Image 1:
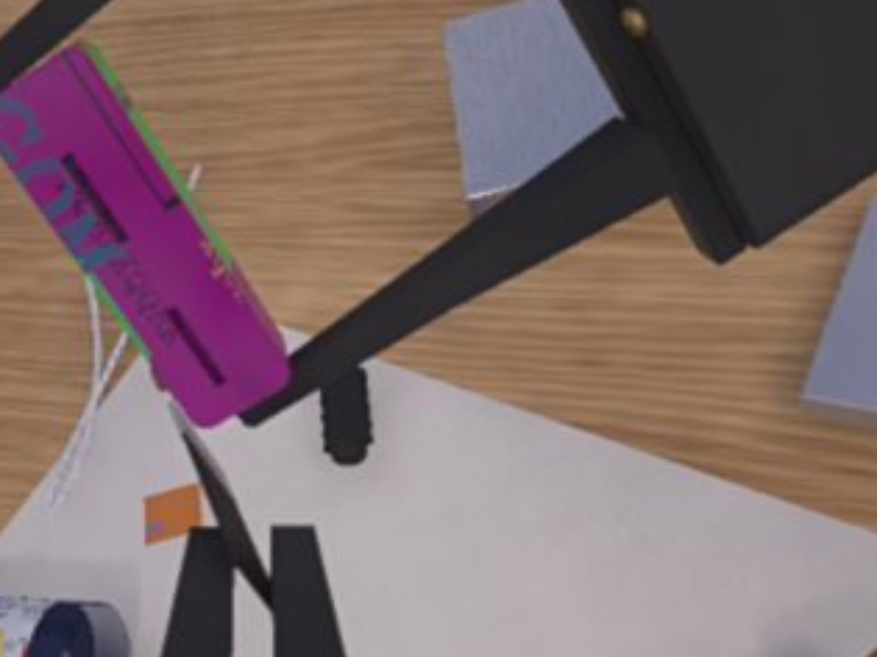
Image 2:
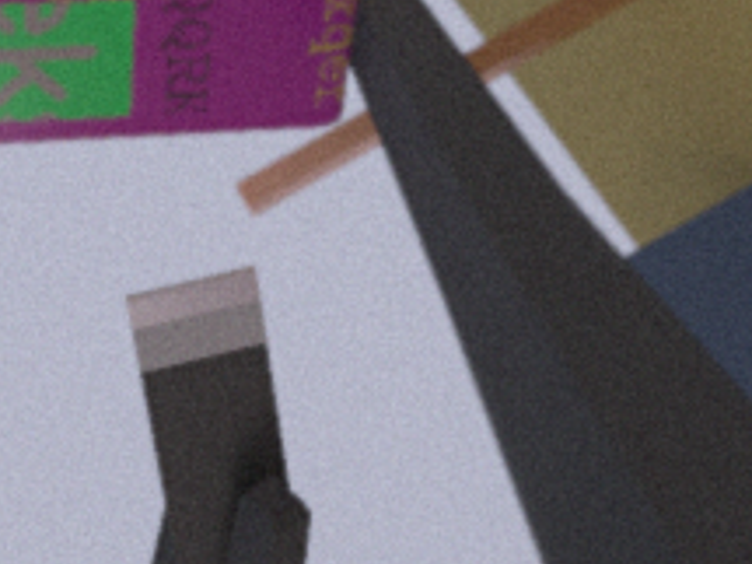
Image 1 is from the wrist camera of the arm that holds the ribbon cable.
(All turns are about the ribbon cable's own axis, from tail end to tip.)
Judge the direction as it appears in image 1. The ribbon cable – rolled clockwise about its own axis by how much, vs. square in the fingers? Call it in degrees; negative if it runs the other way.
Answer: -29

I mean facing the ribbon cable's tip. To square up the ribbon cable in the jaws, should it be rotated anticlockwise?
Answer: yes

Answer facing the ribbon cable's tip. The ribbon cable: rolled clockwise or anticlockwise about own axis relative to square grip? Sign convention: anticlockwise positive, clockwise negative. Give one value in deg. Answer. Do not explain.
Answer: -29

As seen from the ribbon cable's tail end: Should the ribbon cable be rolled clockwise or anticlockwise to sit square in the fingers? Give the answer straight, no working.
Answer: clockwise

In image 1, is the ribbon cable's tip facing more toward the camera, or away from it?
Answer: away
